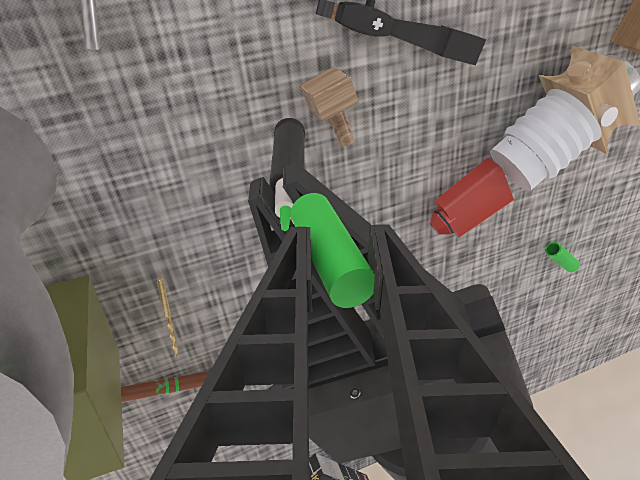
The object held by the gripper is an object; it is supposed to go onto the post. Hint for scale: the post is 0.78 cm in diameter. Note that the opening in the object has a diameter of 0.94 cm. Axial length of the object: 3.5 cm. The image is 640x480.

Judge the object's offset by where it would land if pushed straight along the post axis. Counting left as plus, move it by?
7.4 mm
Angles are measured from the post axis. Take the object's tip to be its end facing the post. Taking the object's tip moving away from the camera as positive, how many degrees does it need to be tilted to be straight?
-3°
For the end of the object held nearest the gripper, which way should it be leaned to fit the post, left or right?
left
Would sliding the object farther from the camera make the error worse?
No
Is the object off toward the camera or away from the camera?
toward the camera
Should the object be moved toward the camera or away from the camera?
away from the camera
